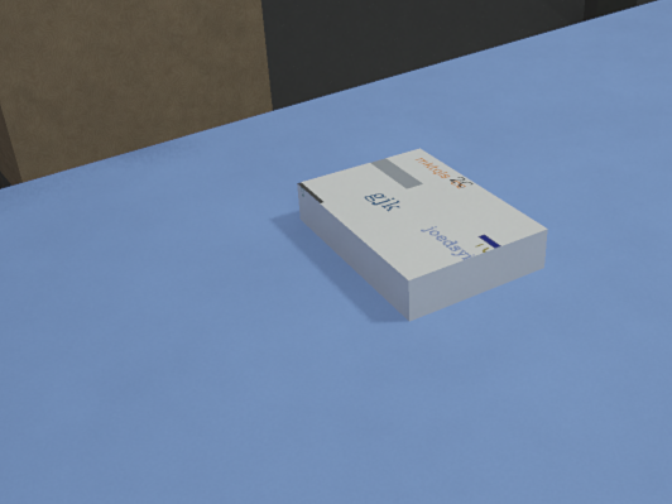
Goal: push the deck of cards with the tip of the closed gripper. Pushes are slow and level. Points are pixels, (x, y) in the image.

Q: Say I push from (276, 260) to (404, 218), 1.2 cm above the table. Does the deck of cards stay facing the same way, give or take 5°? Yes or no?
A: Yes
